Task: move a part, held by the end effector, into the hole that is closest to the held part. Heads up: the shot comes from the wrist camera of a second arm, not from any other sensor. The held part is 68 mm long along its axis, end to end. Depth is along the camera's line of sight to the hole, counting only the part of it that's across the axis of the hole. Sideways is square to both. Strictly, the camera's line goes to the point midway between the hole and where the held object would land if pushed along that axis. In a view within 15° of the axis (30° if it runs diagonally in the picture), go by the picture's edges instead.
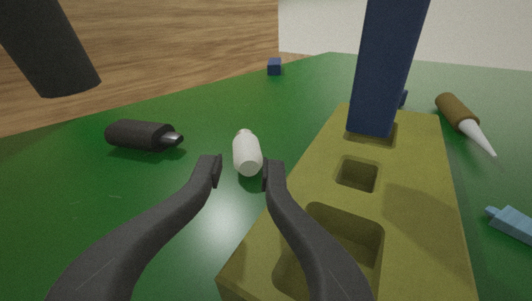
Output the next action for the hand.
It's lined up and straight, so slide it straight in.
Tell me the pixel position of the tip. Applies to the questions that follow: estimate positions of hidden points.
x=369, y=124
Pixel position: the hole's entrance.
x=357, y=171
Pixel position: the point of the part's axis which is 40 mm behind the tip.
x=391, y=33
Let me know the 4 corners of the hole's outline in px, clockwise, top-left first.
x=345, y=155, x=379, y=163, x=374, y=191, x=334, y=180
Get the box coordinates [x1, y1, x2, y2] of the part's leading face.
[346, 112, 390, 138]
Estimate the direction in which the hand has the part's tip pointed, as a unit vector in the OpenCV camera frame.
[0.05, 0.83, 0.55]
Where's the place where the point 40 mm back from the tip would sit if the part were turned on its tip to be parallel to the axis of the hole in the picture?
x=391, y=33
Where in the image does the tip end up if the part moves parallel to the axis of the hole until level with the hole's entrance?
x=357, y=171
